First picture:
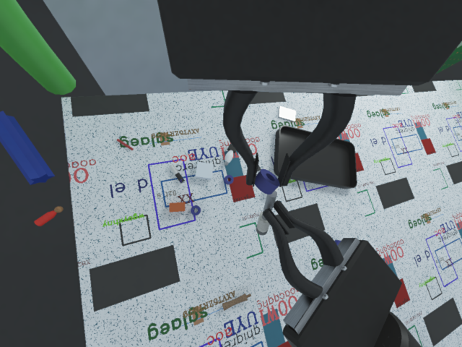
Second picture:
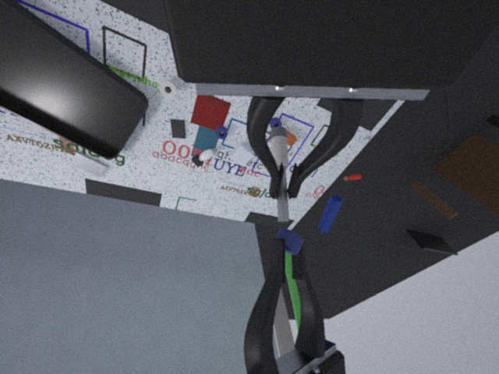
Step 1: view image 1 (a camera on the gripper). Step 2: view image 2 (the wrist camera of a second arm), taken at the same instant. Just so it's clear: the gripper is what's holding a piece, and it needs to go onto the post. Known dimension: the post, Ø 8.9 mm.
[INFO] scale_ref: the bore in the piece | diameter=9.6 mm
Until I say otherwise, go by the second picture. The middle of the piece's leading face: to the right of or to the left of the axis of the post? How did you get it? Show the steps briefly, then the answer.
Leading end at [291, 235], post at [283, 221]
Gap along the axis ≈ 10.8 mm
Pushed straight on, it lands at [290, 222]
Its miss has a component of 6.7 px to the right
Scale that way ≈ 1.24 px/mm
Offset = 6.7 / 1.24 = 5.4 mm
=> right

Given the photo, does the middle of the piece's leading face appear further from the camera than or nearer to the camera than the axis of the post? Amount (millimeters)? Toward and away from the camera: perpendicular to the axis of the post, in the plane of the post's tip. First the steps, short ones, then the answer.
The second picture: leading end at [291, 235], post at [283, 221]
The first picture: leading end at [262, 185], post at [272, 193]
Let g be the gap along the axis, d the offset away from the second picture's camera, and s the offset to the right in the second picture
s ≈ 5.4 mm
In the second picture it looks 11.8 mm out along the axis: 0.99 g + 0.12 d = 11.8
In the first picture it looks -10.0 mm across the axis (right is positive): -0.97 d - 0.24 s = -10.0
Solving: g = 10.8 mm, d = 9.0 mm
=> further, 9.0 mm

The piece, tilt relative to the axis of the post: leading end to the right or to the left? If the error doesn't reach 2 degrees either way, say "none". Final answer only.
right

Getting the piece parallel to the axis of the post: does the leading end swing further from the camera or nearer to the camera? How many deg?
nearer, 20 degrees
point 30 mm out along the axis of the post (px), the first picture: [278, 172]
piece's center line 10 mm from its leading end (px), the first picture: [269, 178]
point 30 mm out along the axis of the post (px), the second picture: [286, 261]
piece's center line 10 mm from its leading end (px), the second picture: [285, 245]
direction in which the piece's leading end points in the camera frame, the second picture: [0.53, -0.73, 0.44]
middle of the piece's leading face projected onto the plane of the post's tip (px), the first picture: [261, 192]

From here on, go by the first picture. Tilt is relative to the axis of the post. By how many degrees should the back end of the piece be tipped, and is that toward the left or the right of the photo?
25°, toward the left.

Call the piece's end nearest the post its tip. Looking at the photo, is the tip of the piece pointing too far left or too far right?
It's pointing too far left.
